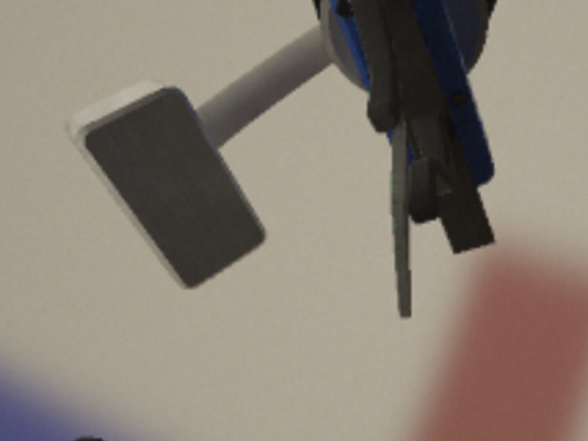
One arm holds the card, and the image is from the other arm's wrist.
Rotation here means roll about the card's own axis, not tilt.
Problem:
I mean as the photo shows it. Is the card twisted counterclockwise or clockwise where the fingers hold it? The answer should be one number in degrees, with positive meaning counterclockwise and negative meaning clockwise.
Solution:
-17
